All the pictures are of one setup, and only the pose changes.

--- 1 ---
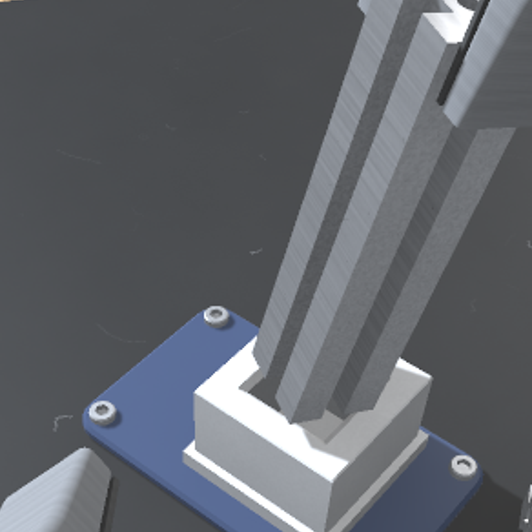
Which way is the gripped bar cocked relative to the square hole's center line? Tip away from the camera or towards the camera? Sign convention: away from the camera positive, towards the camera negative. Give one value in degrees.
-3.7

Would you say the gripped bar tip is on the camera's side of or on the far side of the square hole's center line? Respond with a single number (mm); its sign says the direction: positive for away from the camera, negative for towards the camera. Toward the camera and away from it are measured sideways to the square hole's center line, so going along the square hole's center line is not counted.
-1.7

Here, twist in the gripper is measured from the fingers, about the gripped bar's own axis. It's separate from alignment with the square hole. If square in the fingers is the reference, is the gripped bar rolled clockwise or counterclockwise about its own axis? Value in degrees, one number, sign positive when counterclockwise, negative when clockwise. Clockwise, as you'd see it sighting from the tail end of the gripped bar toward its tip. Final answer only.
0.0
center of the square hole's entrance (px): (314, 383)
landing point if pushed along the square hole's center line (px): (311, 389)

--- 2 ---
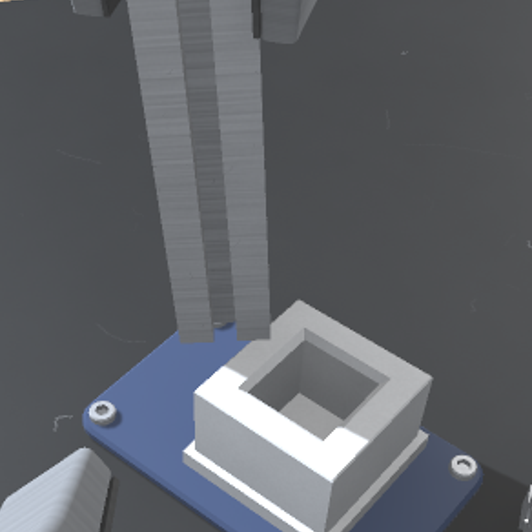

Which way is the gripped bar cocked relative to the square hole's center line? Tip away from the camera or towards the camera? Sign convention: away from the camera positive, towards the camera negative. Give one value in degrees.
3.0

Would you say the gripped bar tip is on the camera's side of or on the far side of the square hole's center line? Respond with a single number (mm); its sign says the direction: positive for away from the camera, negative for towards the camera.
19.7
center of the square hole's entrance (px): (314, 383)
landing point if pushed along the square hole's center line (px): (225, 311)

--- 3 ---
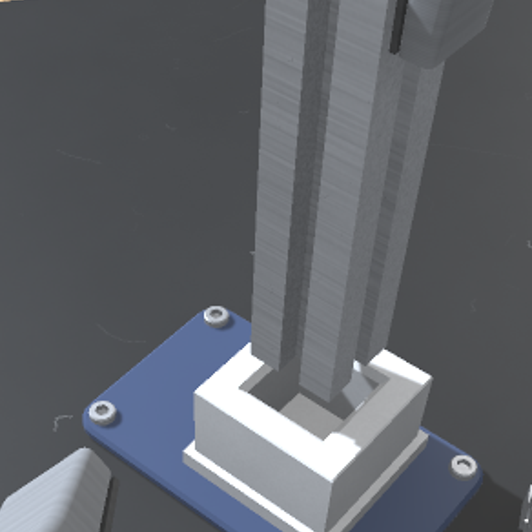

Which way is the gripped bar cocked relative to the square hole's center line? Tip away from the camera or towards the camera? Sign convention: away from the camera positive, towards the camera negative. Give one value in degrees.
0.0

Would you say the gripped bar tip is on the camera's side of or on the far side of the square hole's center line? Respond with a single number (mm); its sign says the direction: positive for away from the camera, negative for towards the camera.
0.0
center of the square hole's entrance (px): (314, 383)
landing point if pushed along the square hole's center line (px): (314, 383)

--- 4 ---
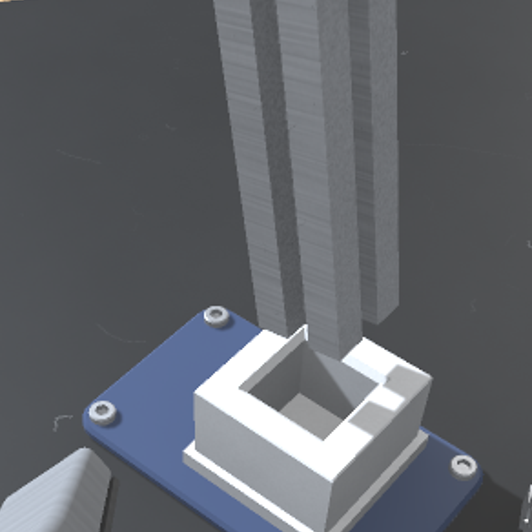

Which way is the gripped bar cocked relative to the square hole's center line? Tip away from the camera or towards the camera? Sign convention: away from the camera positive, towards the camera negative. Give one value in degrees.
-5.7

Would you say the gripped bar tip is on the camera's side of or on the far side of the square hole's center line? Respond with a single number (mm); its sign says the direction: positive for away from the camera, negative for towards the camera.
2.4
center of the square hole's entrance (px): (314, 383)
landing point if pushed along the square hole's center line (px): (320, 375)

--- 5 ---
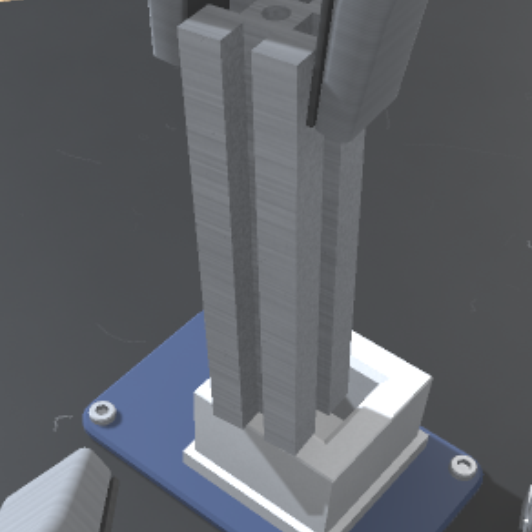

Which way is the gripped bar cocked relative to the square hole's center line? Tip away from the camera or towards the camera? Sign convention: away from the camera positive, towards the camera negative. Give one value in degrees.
-1.6

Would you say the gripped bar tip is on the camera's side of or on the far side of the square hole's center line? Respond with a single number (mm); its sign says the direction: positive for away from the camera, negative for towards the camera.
-9.1

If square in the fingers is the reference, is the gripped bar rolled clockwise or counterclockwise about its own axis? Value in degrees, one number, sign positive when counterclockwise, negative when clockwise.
0.0
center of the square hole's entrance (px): (314, 383)
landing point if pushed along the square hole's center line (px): (280, 413)

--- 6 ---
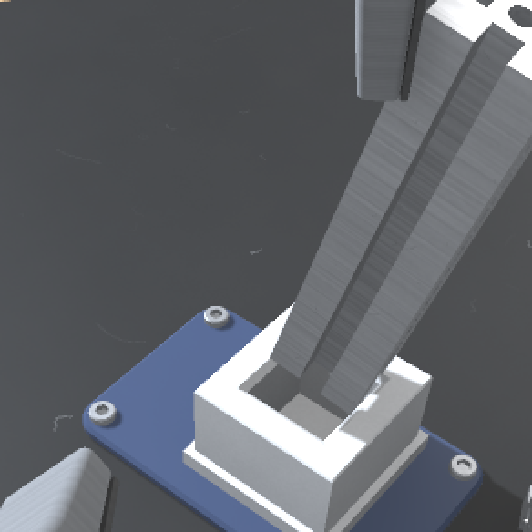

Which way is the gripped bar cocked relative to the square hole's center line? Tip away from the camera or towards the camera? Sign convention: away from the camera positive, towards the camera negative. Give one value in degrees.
7.2

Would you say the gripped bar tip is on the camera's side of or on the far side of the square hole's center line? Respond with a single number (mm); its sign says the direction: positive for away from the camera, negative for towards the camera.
-0.3

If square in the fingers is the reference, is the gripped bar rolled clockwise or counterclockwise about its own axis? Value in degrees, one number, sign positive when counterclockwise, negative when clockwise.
-31.7
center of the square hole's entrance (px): (314, 383)
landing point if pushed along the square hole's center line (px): (330, 386)

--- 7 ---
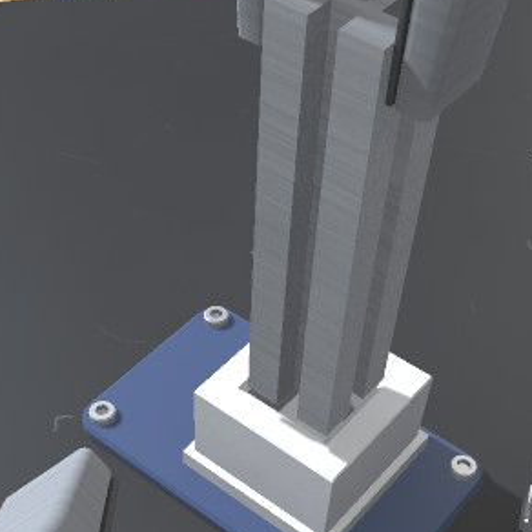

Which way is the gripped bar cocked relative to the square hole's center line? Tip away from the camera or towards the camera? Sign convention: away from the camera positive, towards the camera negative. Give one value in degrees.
0.4

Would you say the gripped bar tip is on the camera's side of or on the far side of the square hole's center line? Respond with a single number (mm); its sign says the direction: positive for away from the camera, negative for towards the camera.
-4.9

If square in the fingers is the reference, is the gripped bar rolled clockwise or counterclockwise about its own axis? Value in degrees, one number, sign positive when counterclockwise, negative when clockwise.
0.0
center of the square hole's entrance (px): (314, 383)
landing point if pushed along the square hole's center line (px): (313, 401)

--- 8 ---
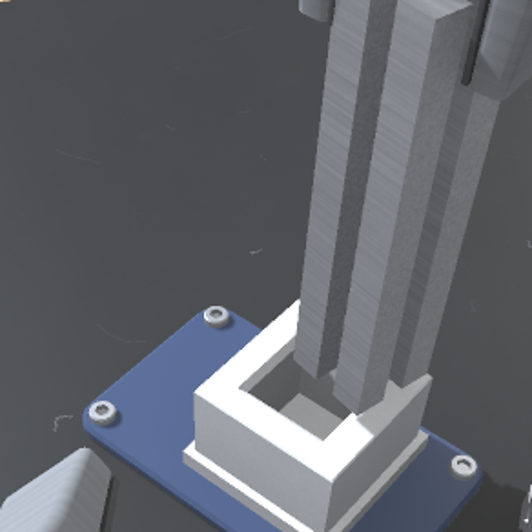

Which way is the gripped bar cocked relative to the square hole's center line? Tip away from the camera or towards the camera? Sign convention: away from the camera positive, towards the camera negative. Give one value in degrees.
-2.2

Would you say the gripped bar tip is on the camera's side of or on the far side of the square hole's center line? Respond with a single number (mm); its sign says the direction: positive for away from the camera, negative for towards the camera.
2.9
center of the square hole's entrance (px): (314, 383)
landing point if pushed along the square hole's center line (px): (357, 379)
